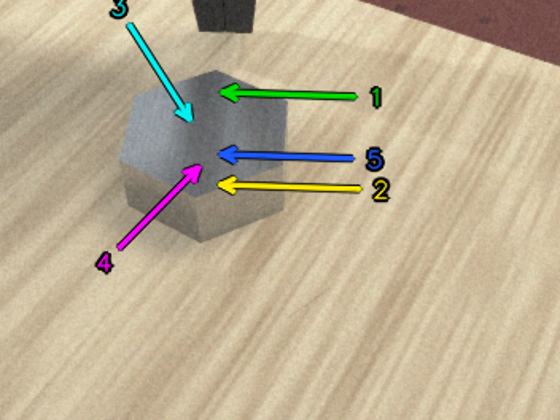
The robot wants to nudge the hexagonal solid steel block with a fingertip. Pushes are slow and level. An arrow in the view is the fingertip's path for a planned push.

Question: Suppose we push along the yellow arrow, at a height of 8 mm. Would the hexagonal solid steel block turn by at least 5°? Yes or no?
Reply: Yes
